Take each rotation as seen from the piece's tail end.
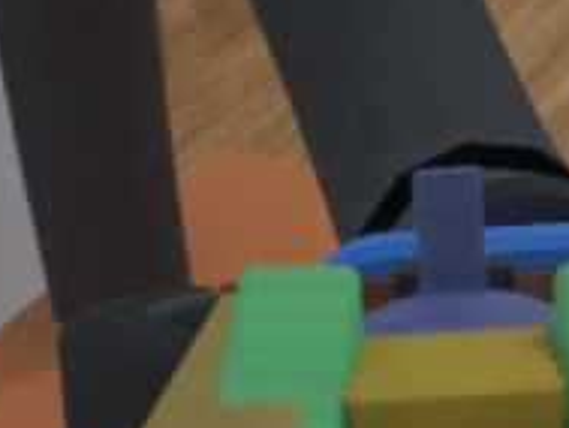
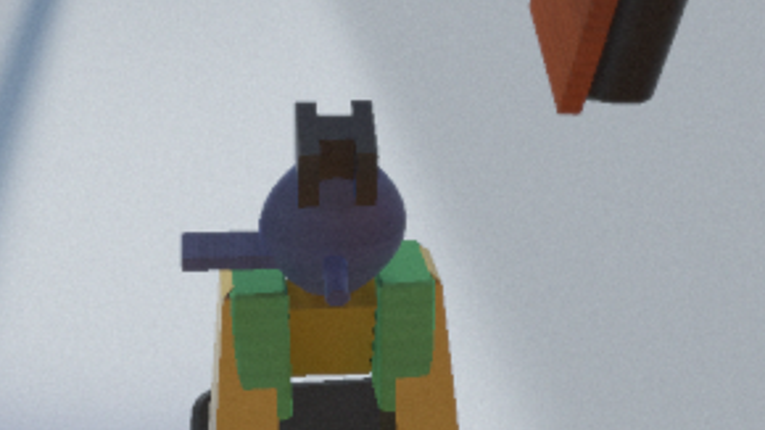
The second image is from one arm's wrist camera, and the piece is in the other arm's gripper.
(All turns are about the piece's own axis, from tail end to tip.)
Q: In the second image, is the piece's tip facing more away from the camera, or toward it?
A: Toward
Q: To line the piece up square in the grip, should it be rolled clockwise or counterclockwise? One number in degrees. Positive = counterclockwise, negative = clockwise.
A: -3
